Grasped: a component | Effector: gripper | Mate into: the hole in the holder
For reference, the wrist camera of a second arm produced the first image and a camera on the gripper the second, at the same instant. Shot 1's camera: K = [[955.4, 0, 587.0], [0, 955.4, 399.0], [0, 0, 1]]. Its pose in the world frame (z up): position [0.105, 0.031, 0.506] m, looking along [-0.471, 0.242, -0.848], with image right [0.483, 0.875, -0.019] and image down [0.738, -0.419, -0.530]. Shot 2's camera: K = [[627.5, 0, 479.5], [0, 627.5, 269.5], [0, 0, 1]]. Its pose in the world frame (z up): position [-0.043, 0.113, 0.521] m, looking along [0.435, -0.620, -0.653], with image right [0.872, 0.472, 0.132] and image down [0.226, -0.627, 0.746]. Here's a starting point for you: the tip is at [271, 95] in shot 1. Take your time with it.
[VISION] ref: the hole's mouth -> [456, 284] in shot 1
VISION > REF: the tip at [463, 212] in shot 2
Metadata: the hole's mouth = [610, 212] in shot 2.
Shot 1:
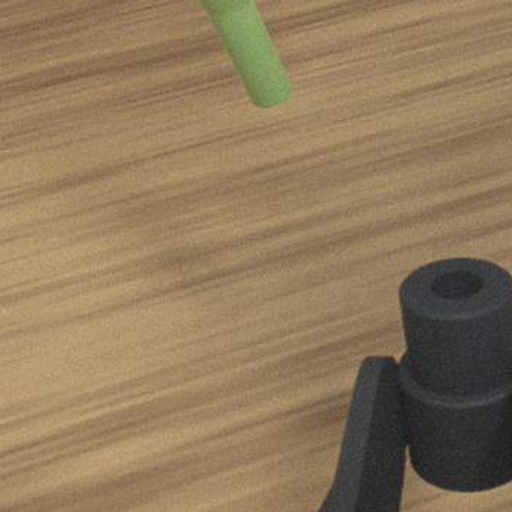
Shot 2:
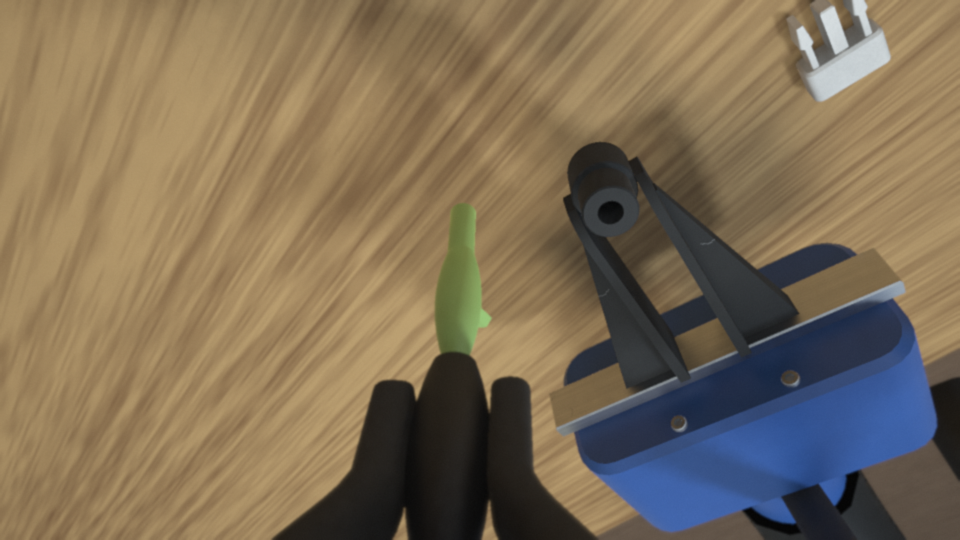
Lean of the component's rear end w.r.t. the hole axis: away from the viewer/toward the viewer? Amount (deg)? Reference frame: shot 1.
12 deg toward

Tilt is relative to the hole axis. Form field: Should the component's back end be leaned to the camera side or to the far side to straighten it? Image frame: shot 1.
The back end should be leaned 12° to the far side.

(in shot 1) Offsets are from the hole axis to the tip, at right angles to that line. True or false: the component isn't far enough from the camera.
False

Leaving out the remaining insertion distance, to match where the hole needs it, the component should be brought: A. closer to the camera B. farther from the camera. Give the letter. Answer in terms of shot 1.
A

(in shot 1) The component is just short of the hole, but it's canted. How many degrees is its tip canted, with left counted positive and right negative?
-11°

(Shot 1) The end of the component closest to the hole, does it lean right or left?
It leans right.

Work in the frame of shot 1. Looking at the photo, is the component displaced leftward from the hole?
Yes

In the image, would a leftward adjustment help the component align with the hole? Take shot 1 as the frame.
No
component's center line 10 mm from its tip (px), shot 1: [235, 18]
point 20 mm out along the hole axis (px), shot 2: [624, 258]
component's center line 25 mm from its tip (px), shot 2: [457, 309]
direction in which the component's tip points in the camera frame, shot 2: [0.02, -0.74, 0.67]
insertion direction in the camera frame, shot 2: [0.04, -0.52, 0.85]
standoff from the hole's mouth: 0.0127 m
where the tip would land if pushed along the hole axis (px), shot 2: [467, 186]
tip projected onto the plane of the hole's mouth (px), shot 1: [292, 192]

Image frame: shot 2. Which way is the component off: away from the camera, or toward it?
toward

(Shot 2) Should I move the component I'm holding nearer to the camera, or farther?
I should move it farther.

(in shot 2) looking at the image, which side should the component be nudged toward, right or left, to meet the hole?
right
